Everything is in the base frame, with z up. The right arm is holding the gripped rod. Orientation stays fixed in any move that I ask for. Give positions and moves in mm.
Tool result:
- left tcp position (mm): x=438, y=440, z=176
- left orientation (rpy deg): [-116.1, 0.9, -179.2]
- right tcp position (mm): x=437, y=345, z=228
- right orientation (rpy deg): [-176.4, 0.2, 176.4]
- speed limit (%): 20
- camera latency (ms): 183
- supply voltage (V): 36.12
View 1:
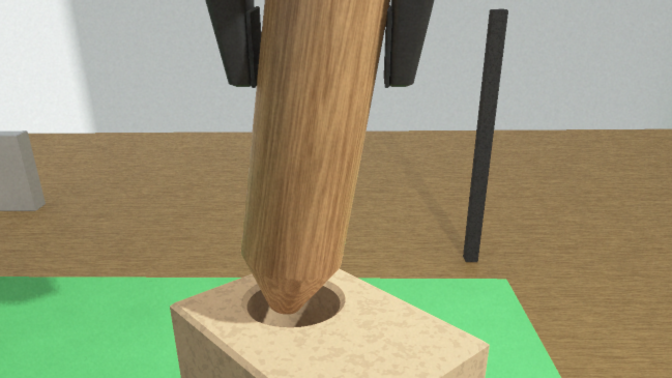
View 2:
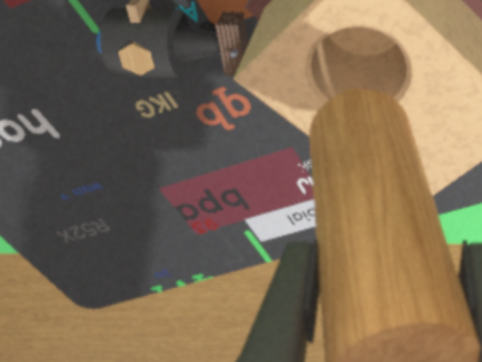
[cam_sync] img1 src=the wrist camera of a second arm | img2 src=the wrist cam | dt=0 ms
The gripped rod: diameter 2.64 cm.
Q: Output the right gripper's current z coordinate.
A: 228
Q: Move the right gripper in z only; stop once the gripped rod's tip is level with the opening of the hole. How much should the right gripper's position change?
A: x=0, y=0, z=-2
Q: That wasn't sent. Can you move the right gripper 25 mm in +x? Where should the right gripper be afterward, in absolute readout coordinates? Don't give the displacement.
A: x=462, y=345, z=228
